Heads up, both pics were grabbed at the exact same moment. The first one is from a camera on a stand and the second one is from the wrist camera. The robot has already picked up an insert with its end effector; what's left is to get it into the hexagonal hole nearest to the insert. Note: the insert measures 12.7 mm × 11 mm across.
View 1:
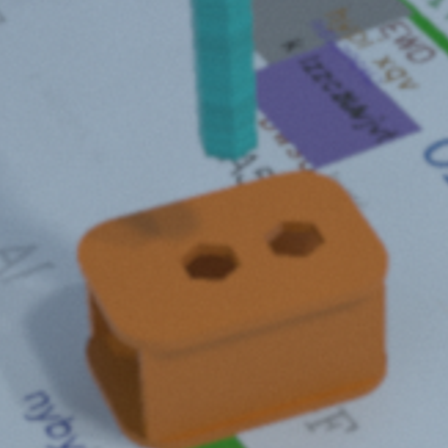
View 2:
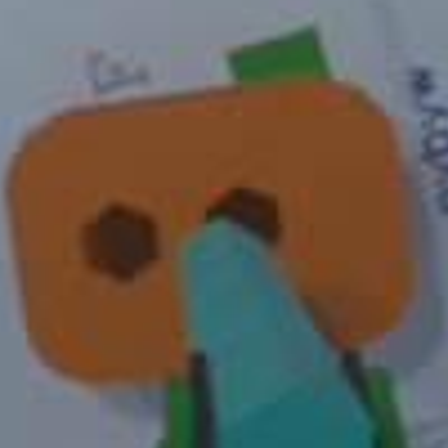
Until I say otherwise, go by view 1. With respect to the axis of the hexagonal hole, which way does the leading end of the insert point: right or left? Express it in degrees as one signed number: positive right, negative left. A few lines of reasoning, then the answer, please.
Leading end at (228, 142)
30 mm back along its center line: (221, 21)
If it were straight, that would be at (223, 20)
The difference has a component of 2.1 px left
At about 5.1 px/mm, that's 2.1 / 5.1 = 0.4 mm
Its tail end leans asin(0.4 / 30) = 1° that way, so its leading end points right
Answer: +1
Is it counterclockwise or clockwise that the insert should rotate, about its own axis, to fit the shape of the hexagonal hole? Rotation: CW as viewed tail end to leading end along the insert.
counterclockwise
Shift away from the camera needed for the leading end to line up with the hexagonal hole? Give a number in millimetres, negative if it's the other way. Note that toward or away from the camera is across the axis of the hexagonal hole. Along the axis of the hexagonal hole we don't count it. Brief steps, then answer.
Leading end at (228, 142), hexagonal hole at (210, 262)
Gap along the axis ≈ 30.0 mm
Pushed straight in, it lands at (232, 257)
Its miss has a component of 4.1 px away from the camera
Scale that way ≈ 3.06 px/mm
Offset = 4.1 / 3.06 = 1.3 mm
Answer: -1.3
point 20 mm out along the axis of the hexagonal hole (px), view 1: (207, 186)
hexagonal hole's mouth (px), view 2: (243, 226)
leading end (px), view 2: (220, 263)
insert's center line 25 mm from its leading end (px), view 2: (234, 299)
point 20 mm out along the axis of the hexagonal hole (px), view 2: (252, 248)
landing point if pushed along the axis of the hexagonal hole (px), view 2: (211, 228)
